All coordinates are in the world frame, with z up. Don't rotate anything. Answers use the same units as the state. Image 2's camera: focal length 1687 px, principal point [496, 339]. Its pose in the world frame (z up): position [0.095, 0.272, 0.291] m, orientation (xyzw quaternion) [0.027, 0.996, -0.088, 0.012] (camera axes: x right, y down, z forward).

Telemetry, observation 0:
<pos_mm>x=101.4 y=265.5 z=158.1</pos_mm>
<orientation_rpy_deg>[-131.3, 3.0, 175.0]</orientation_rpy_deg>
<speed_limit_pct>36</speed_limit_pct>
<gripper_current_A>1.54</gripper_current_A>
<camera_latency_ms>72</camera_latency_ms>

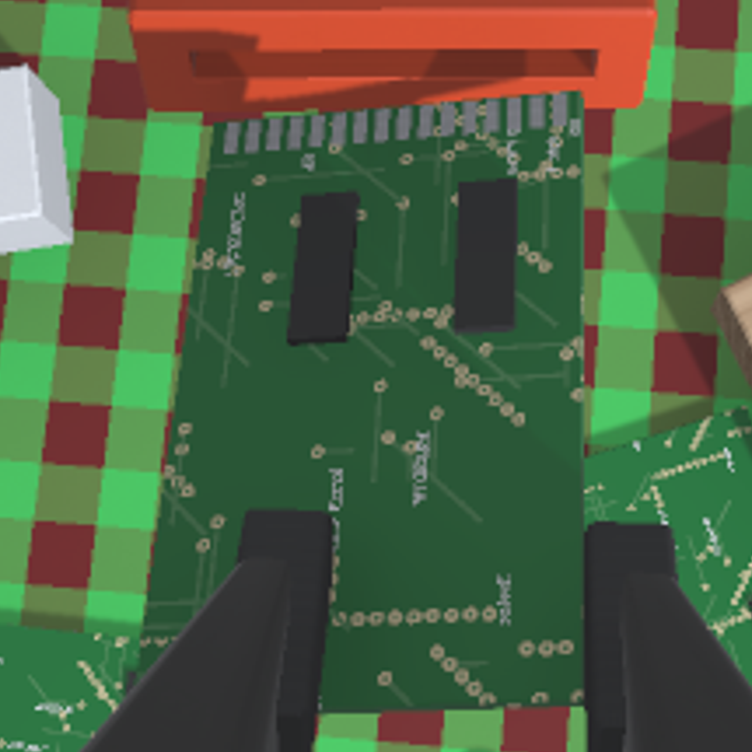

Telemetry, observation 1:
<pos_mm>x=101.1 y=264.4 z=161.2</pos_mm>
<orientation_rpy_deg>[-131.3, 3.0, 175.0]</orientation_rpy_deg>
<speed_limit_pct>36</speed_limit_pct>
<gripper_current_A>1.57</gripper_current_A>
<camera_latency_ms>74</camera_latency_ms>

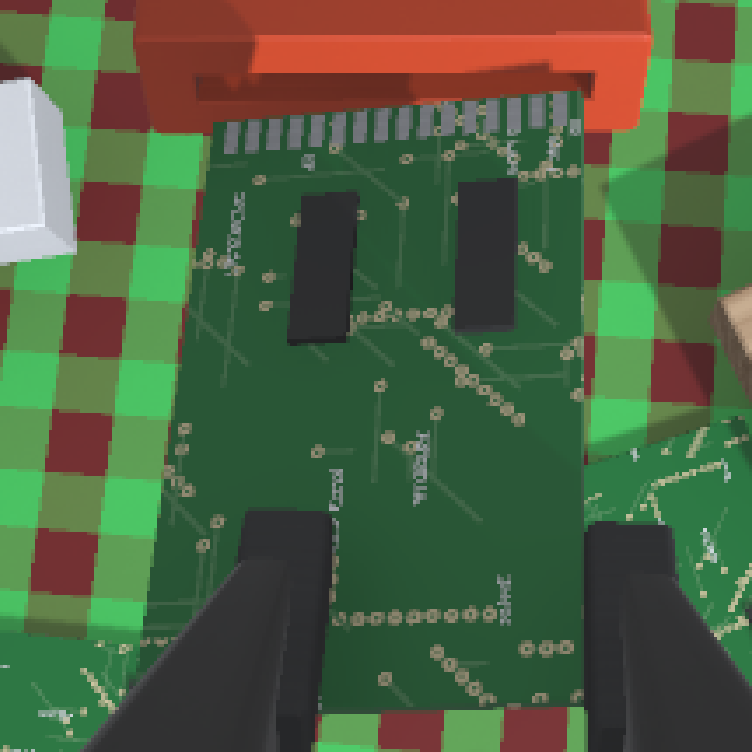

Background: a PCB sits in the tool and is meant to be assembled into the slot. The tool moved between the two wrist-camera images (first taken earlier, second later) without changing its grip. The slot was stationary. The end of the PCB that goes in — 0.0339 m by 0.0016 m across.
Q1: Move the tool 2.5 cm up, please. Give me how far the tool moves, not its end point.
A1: x=0.0 y=0.0 z=25.0

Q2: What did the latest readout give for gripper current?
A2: 1.57 A

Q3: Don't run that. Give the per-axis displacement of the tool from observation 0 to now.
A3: x=-0.3 y=-1.1 z=3.1
